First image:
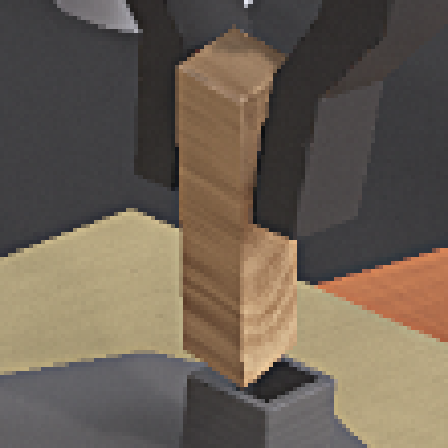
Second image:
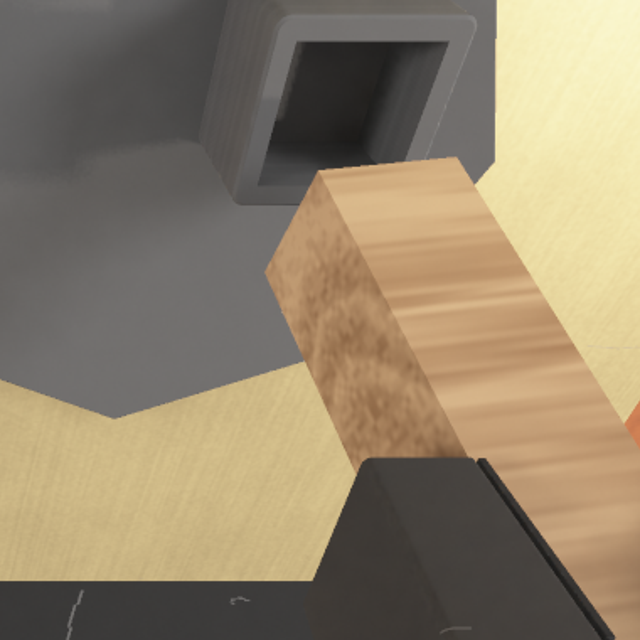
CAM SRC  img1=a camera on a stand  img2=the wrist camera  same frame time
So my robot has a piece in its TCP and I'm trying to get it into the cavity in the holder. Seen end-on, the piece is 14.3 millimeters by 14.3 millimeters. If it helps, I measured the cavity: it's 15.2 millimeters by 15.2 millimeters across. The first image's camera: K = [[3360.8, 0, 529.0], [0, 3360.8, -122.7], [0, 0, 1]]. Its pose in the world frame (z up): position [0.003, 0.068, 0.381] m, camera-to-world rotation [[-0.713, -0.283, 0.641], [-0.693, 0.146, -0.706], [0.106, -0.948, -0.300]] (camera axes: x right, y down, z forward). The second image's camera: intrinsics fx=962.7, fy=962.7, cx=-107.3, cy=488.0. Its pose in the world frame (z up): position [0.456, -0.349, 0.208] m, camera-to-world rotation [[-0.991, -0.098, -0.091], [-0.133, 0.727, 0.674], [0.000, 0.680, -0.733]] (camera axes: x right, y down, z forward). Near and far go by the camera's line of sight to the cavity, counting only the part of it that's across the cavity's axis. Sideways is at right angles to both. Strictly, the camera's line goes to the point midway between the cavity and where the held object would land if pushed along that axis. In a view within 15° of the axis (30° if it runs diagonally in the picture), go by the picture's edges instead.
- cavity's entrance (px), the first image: (262, 376)
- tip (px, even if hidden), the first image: (240, 349)
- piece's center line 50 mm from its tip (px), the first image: (238, 141)
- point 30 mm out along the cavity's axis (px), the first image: (275, 224)
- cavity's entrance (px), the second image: (348, 117)
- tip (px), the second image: (352, 212)
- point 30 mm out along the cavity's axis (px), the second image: (475, 263)
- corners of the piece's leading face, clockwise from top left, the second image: (319, 170), (442, 158), (381, 250), (270, 262)
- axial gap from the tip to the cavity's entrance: 7.5 mm
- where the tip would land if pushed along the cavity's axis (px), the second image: (328, 180)
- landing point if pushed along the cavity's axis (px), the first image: (237, 387)
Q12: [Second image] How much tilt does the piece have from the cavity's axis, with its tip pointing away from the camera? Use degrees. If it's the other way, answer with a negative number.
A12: -18.9
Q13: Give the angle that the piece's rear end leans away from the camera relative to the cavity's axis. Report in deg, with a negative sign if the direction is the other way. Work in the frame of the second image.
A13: +18.9
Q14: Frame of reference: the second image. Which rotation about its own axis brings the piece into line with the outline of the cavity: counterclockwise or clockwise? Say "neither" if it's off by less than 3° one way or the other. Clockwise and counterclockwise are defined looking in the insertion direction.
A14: neither
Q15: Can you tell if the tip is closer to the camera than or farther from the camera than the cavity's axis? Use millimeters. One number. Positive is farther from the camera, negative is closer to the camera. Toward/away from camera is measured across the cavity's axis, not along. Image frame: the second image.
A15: +4.7
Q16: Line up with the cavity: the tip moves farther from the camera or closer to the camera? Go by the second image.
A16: closer
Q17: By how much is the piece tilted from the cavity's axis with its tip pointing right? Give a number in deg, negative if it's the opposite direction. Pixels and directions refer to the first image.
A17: +4.0
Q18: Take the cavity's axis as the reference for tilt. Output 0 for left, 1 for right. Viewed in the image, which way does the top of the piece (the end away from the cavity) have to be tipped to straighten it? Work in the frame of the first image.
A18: 1
